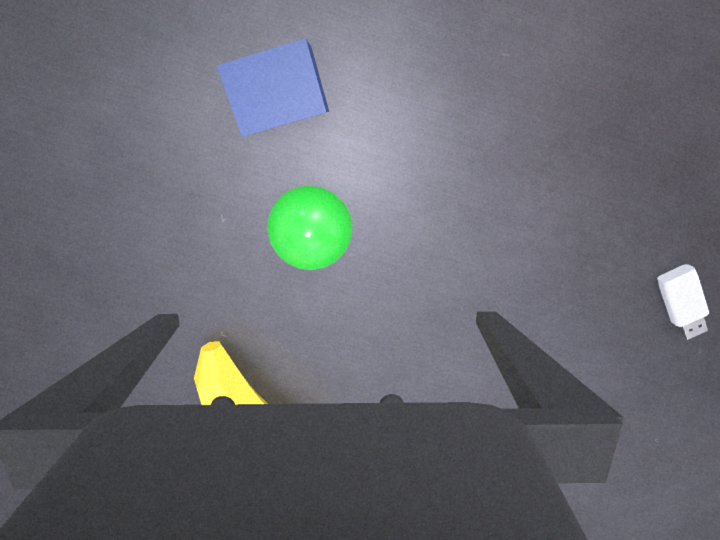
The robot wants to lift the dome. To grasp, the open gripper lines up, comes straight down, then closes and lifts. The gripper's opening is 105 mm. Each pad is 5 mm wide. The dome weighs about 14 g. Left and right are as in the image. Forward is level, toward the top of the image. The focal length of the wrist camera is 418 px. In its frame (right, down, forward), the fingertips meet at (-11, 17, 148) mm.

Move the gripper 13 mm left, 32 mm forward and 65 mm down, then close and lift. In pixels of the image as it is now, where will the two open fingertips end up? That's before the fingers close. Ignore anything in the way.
(193, 191) and (417, 190)

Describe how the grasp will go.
The fingers miss it, and close on air.
